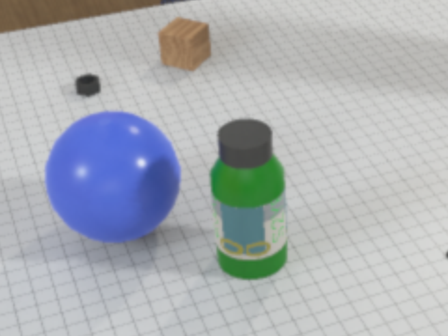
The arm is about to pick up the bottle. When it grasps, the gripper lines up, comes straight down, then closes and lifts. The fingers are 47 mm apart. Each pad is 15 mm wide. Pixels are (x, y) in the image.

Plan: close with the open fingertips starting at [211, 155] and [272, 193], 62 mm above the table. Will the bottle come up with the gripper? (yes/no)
yes
